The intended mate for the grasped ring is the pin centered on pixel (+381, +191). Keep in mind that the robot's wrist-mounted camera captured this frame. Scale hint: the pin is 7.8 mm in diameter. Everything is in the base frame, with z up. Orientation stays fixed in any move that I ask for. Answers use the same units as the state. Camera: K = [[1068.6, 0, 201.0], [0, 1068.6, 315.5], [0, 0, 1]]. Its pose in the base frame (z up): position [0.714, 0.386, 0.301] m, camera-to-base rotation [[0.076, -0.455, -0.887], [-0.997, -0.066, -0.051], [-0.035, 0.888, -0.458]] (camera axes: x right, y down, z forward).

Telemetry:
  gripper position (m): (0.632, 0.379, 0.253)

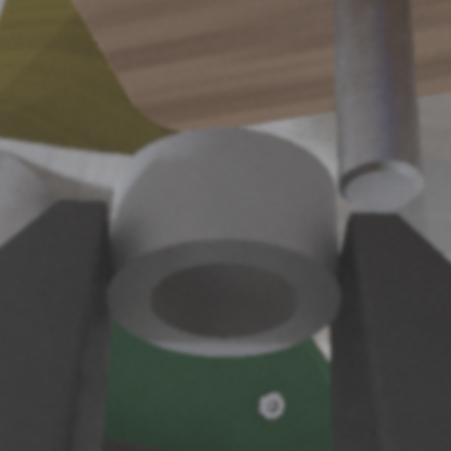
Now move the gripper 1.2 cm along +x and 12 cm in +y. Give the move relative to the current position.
(0.012, 0.120, 0.000)
